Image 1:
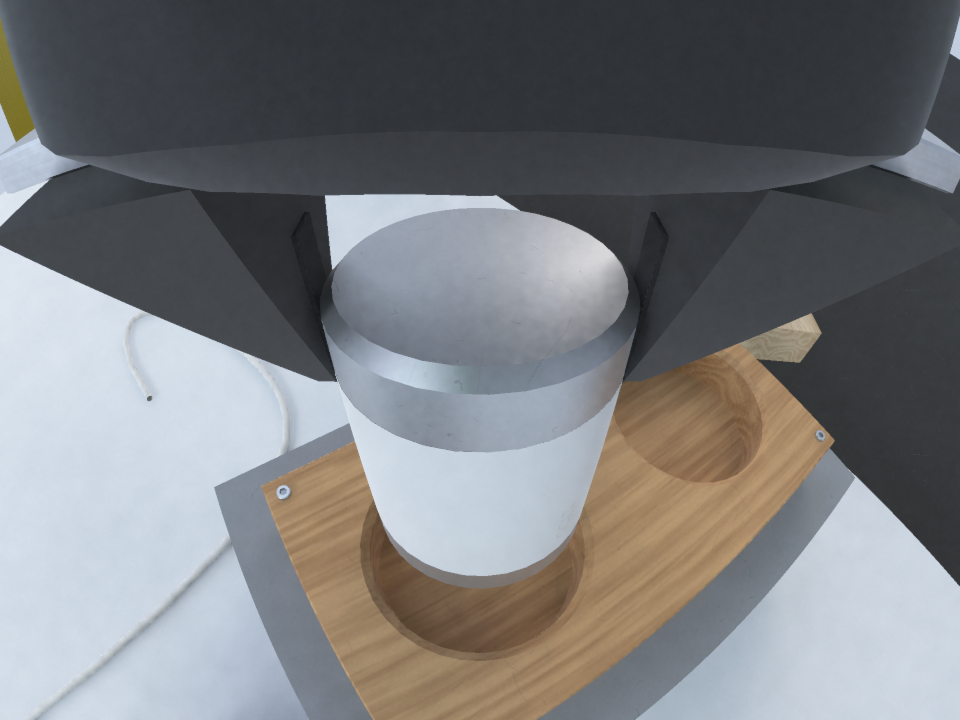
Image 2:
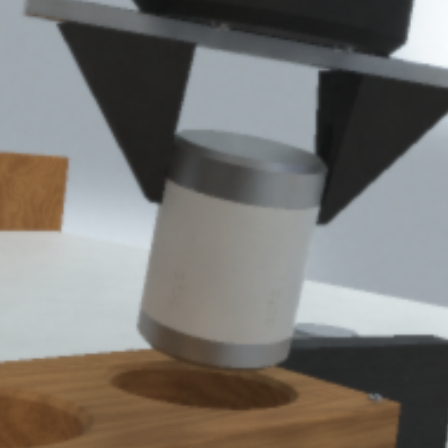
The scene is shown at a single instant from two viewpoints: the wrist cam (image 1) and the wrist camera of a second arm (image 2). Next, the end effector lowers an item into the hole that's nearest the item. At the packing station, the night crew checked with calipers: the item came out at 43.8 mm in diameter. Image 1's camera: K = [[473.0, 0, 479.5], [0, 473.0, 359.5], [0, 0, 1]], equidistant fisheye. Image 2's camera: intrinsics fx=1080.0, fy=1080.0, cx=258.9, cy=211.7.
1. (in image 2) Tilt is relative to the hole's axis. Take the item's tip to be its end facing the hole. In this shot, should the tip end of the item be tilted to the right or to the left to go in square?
It should be tilted to the right.
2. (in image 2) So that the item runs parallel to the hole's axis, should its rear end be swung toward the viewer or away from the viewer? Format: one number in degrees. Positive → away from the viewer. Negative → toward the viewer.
+8.8
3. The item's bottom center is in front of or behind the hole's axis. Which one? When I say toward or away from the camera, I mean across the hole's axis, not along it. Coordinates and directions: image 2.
in front
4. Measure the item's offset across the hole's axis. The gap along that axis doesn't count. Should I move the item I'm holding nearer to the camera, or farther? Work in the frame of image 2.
I should move it farther.
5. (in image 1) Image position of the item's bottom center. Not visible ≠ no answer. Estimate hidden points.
(480, 499)
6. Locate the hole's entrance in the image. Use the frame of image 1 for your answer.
(478, 543)
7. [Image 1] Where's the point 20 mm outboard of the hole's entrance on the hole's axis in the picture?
(480, 516)
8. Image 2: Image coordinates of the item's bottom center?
(211, 343)
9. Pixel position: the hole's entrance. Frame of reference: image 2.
(201, 383)
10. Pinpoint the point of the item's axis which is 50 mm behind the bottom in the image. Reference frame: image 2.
(245, 174)
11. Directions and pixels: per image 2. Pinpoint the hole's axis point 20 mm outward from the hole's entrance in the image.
(209, 315)
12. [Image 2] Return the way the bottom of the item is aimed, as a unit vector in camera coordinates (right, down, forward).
[-0.19, 0.96, 0.21]
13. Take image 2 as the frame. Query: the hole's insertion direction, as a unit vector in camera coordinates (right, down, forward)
[-0.12, 0.99, 0.06]
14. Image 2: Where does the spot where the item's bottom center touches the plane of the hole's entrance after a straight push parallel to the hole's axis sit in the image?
(206, 388)
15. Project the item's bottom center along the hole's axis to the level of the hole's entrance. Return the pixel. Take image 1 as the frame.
(478, 518)
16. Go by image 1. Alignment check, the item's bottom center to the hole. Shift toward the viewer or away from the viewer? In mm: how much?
toward, 6.4 mm
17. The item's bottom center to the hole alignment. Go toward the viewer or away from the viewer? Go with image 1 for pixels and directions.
toward
